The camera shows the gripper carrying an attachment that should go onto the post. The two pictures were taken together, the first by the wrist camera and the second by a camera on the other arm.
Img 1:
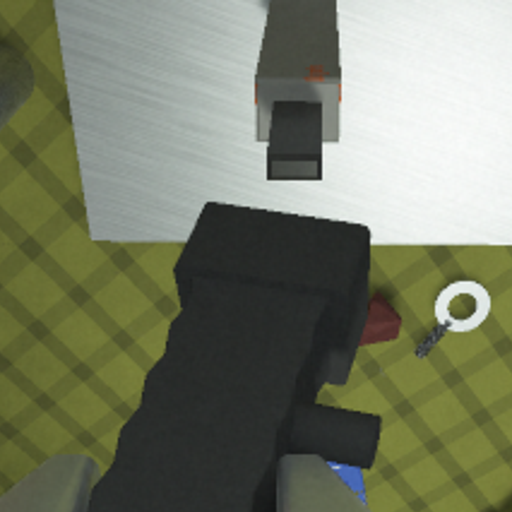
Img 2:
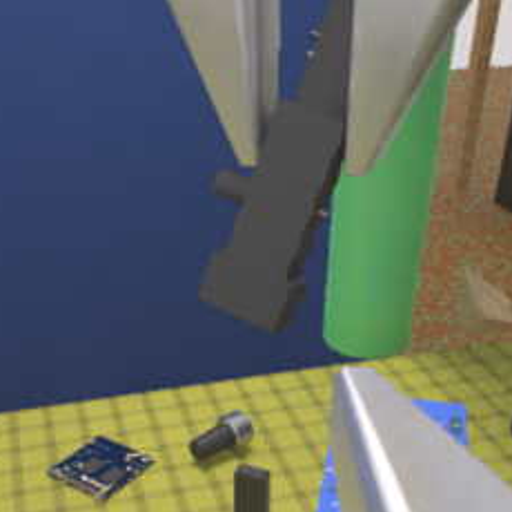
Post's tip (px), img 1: (294, 169)
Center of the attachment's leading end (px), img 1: (289, 262)
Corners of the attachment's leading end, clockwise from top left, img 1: (203, 198), (372, 223), (368, 321), (218, 296)
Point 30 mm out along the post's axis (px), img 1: (288, 261)
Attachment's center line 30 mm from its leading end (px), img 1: (193, 502)
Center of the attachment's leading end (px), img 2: (245, 312)
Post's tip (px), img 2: (252, 469)
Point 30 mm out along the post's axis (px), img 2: (254, 352)
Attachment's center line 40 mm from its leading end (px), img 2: (326, 94)
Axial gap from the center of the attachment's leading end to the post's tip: 41 mm
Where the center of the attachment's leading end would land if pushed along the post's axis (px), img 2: (243, 480)
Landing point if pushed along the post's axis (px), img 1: (297, 133)
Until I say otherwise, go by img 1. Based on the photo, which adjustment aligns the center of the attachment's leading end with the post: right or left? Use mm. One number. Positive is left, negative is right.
0
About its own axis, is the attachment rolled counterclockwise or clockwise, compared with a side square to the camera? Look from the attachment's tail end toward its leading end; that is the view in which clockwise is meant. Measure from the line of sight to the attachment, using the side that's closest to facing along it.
Counterclockwise
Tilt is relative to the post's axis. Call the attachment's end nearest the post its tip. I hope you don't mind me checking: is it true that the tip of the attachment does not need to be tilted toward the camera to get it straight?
Yes
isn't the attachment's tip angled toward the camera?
yes
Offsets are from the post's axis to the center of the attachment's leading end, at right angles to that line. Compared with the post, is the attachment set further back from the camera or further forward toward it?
Further forward
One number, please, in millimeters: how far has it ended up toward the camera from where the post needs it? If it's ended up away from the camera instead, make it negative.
+5 mm
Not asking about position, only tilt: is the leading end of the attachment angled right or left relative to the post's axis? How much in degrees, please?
Right, 13 deg
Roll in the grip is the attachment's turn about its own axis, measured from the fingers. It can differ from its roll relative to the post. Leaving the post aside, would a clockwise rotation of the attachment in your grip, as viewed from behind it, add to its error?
No
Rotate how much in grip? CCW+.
-3°
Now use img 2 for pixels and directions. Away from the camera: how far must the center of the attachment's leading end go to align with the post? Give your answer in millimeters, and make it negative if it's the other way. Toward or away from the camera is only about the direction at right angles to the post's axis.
4
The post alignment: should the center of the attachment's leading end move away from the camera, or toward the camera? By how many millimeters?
Away, 4 mm
